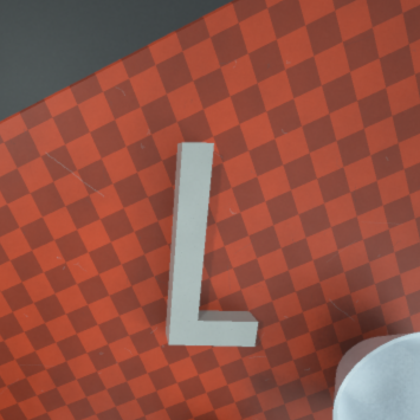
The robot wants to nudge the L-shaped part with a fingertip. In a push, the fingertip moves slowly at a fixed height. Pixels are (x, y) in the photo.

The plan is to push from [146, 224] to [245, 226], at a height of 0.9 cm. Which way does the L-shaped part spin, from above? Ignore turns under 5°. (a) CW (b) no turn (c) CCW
a
